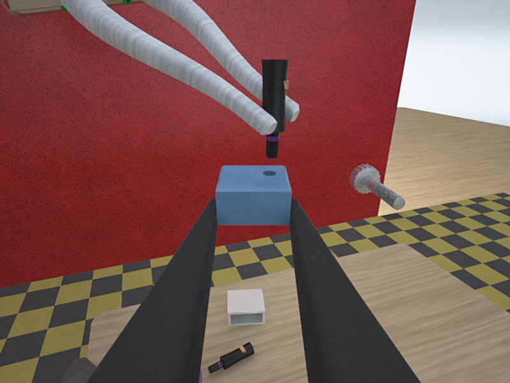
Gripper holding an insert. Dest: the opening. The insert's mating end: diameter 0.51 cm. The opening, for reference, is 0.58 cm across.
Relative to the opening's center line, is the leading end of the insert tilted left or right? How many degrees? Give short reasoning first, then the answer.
Leading end at (272, 156)
30 mm back along its center line: (274, 79)
If it were straight, that would be at (274, 79)
The difference has a component of 0.4 px right
At about 2.72 px/mm, that's 0.4 / 2.72 = 0.1 mm
Its tail end leans asin(0.1 / 30) = 0° that way
Answer: 0°

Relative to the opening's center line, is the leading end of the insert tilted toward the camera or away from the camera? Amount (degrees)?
0°

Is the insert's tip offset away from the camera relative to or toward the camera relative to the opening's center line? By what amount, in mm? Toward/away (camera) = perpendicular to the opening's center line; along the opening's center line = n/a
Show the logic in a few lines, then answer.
Leading end at (272, 156), opening at (269, 173)
Gap along the axis ≈ 7.4 mm
Pushed straight in, it lands at (271, 173)
Its miss has a component of 0.2 px toward the camera
Scale that way ≈ 0.9 px/mm
Offset = 0.2 / 0.9 = 0.2 mm
Answer: toward, 0.2 mm
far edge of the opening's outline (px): (269, 170)
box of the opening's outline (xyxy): [262, 170, 276, 175]
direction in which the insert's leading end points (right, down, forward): [-0.01, 0.90, 0.44]
